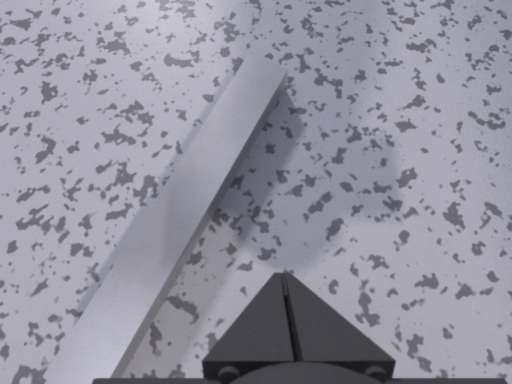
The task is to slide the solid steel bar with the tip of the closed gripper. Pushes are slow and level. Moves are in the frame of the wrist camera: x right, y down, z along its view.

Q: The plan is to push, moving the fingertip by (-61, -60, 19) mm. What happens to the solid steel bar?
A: It slides, and turns counterclockwise by about 10° (seen from above).

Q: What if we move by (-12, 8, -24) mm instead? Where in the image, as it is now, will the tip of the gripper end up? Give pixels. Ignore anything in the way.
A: (253, 326)
